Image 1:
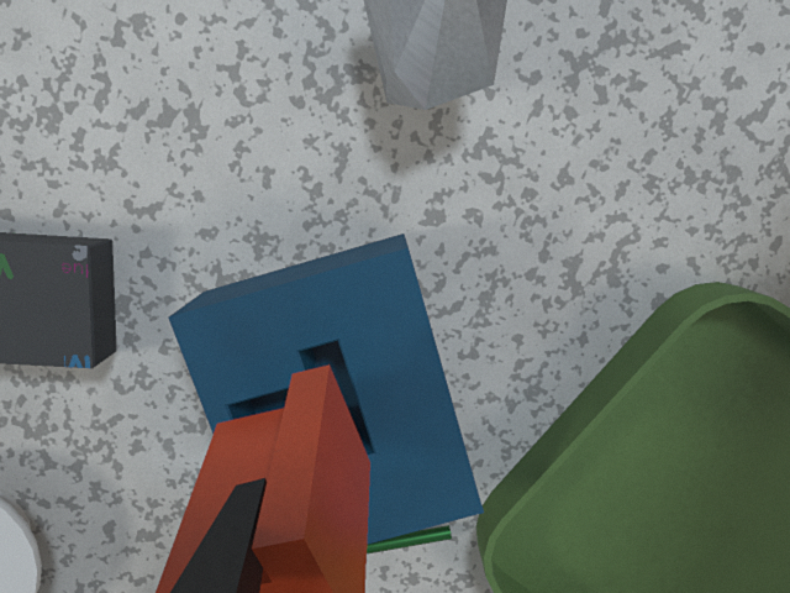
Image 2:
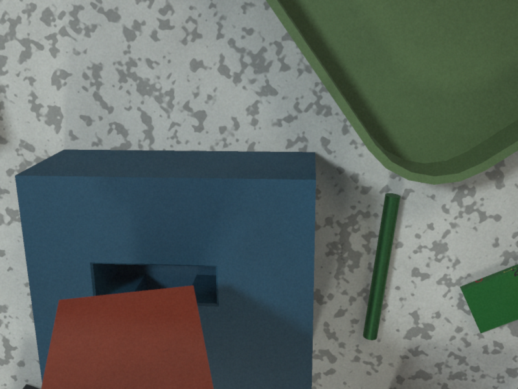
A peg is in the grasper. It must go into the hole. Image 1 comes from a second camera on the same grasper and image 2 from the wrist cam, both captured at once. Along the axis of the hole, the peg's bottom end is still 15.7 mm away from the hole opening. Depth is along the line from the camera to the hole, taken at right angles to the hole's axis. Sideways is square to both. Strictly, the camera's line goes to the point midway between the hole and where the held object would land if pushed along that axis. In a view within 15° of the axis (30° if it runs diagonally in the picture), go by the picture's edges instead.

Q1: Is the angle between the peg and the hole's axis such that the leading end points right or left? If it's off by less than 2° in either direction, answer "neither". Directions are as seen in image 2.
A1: left

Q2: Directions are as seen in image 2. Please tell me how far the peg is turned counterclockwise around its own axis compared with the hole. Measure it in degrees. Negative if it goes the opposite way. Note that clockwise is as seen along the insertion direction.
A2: 0
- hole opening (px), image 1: x=296, y=415
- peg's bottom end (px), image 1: x=288, y=430
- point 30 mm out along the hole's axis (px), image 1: x=279, y=466
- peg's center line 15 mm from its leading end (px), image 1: x=279, y=473
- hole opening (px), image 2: x=156, y=322
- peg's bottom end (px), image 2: x=133, y=347
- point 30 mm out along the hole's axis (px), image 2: x=126, y=381
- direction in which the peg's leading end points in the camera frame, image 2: [-0.20, -0.37, 0.91]
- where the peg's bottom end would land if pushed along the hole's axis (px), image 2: x=148, y=319
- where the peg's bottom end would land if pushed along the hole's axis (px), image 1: x=297, y=406
